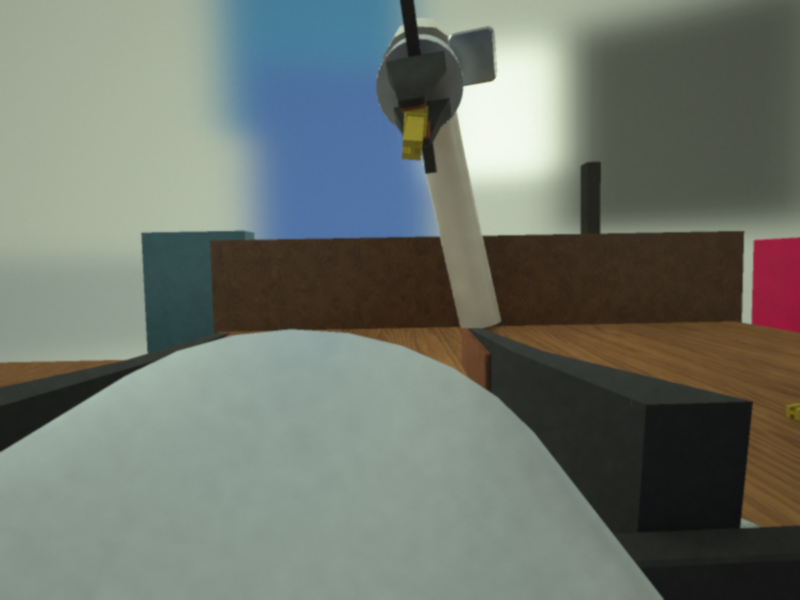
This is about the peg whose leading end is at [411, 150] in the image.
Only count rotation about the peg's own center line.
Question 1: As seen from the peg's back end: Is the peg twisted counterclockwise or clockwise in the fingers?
counterclockwise
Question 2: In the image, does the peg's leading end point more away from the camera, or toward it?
toward
